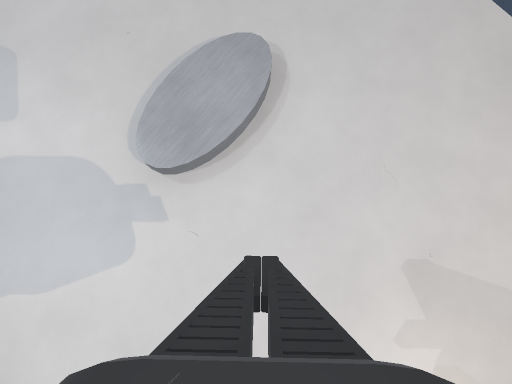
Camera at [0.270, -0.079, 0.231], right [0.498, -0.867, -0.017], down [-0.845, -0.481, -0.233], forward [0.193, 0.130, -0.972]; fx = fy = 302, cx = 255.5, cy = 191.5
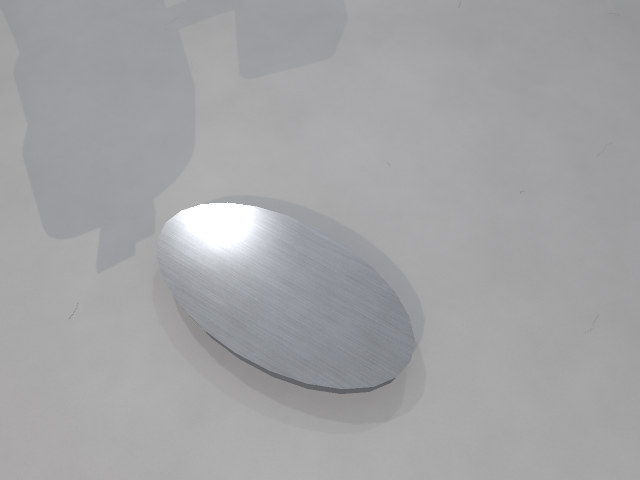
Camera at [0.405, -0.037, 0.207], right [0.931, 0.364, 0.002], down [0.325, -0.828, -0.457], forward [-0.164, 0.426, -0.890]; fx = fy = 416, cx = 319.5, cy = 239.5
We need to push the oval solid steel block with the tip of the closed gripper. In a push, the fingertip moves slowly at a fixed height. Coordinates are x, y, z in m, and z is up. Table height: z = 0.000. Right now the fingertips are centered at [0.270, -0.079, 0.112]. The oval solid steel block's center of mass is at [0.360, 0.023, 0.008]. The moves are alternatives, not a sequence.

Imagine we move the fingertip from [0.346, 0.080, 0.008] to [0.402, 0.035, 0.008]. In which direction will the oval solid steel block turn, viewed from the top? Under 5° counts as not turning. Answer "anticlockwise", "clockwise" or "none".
clockwise

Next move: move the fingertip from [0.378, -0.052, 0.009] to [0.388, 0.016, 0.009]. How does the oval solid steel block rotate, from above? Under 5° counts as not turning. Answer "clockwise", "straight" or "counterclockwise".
counterclockwise

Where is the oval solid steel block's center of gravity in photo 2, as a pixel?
[280, 291]

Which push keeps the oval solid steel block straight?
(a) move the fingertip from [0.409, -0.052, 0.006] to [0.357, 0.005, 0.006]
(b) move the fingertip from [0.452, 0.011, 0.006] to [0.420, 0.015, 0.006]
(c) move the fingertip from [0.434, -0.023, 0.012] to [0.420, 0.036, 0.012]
(b)

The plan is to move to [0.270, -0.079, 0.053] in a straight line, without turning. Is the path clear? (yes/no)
yes

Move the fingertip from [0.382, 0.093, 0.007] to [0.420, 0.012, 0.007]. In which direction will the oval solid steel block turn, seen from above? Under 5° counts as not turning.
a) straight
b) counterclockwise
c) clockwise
c

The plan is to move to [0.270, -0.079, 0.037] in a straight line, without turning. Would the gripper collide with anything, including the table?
No

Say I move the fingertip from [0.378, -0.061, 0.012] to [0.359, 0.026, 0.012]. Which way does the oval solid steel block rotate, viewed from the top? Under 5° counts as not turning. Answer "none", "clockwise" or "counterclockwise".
none

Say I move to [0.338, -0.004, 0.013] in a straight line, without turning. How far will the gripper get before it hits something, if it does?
About 0.134 m

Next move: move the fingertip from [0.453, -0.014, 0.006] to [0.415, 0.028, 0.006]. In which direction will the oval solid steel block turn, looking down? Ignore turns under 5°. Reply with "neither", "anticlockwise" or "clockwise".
anticlockwise

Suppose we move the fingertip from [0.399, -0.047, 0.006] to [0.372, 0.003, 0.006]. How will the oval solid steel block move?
It slides along with almost no turn.
